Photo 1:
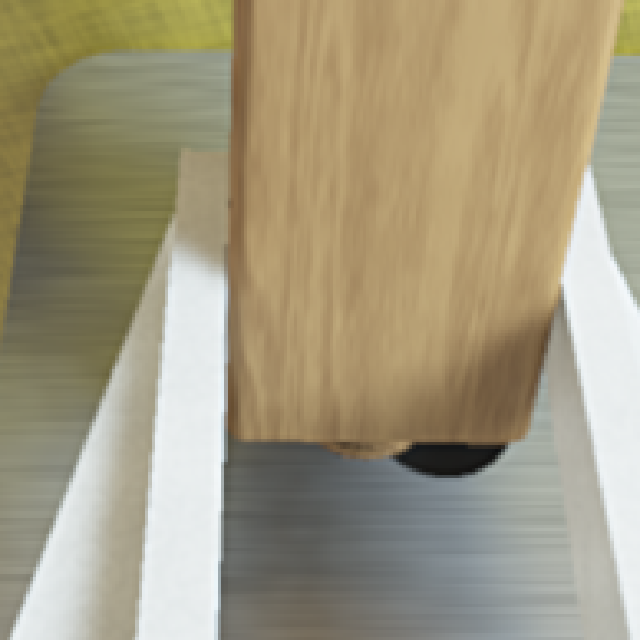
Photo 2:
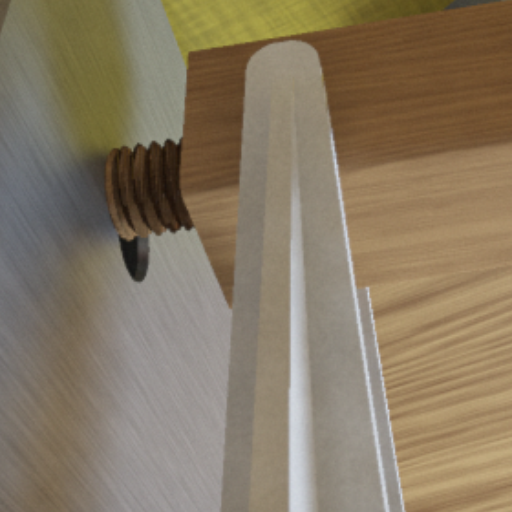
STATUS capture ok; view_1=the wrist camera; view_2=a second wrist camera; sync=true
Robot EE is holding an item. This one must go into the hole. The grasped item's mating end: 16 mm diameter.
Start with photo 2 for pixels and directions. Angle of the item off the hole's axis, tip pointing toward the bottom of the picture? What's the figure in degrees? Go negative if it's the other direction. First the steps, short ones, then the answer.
Tip at (118, 194)
50 mm back along its center line: (417, 146)
If it were straight, that would be at (417, 149)
The difference has a component of 2.9 px toward the top of the picture
At about 6.25 px/mm, that's 2.9 / 6.25 = 0.5 mm
Its tail end leans asin(0.5 / 50) = 1° that way, so its tip points toward the bottom of the picture
So: 1

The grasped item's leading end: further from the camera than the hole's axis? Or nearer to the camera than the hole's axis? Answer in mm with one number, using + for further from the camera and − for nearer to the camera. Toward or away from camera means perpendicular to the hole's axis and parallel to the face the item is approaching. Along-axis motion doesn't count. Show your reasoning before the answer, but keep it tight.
Photo 2: tip at (118, 194), hole at (134, 233)
Photo 1: tip at (362, 406), hole at (441, 415)
Let g be the gap along the axis, d the offset away from photo 2's camera, and s the offset downward in photo 2
s ≈ -7.0 mm
In photo 2 it looks -1.7 mm out along the axis: 0.95 g + 0.3 d + 0.01 s = -1.7
In photo 1 it looks -9.3 mm across the axis (right is positive): 0.59 d + 0.81 s = -9.3
Solving: g = 0.2 mm, d = -6.2 mm
So: -6.2

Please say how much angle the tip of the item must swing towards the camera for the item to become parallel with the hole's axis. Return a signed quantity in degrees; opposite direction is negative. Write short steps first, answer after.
If it were straight, the item would be seen about 72° from end-on
It's seen about 73° from end-on
Its tail end leans 73 - 72 = 1° further from the camera, so its tip points nearer to the camera
So: -1

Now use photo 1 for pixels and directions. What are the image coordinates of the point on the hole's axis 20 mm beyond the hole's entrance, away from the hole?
(459, 308)

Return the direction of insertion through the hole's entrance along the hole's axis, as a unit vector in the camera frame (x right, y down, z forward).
[-0.04, 0.71, 0.70]

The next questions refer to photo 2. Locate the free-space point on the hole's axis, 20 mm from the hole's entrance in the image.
(246, 217)

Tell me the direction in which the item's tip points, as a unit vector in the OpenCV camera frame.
[-0.98, 0.16, 0.12]

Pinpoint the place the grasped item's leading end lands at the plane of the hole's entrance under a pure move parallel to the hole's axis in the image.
(117, 194)

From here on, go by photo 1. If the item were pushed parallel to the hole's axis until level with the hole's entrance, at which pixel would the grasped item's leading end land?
(362, 407)

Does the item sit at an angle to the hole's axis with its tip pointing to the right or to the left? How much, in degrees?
0°
